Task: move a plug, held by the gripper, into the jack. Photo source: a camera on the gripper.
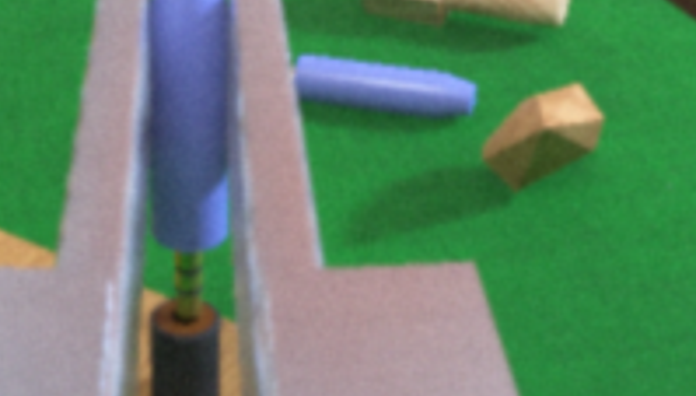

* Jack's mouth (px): (184, 316)
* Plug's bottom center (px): (188, 313)

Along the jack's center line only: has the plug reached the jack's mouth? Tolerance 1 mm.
Yes
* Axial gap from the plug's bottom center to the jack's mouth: 0 mm
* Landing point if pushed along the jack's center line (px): (188, 314)
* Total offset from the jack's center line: 1 mm
